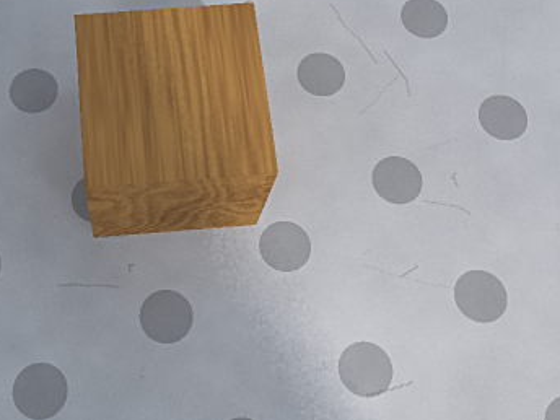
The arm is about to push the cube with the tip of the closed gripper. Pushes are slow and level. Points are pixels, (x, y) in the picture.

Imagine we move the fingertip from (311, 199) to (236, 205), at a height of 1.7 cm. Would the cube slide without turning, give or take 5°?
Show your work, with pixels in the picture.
In the picture, it goes mostly left.
The center of mass is at (170, 125). Projected to the push's height, it's at (168, 139).
The push's line passes below the center of mass.
Pushing left, below the center of mass, turns it clockwise.
Answer: No.
